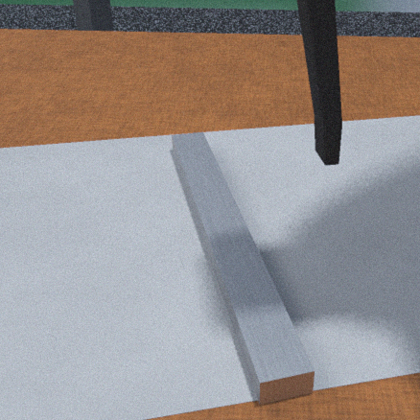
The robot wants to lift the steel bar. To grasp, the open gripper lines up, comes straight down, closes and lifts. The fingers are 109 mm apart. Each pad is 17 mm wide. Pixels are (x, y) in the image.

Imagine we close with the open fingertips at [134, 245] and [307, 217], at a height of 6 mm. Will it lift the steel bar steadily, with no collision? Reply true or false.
true
